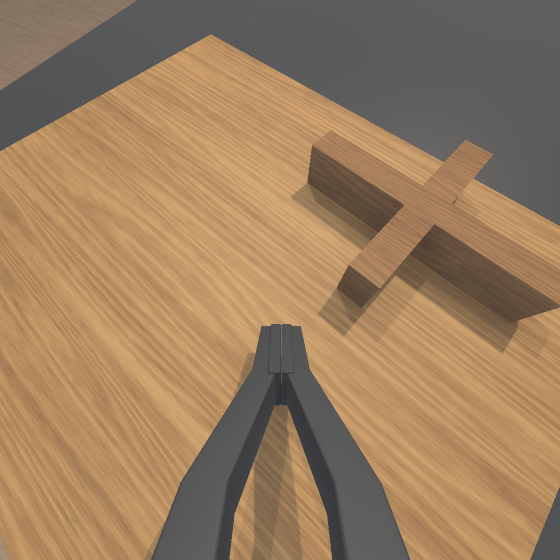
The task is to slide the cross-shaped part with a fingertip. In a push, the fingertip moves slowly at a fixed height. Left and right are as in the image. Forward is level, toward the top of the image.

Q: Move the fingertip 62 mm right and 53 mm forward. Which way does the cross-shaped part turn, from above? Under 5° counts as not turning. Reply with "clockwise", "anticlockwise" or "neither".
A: neither

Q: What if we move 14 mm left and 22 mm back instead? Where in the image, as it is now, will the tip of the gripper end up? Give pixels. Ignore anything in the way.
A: [253, 382]

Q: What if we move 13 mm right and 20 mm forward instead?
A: [302, 305]
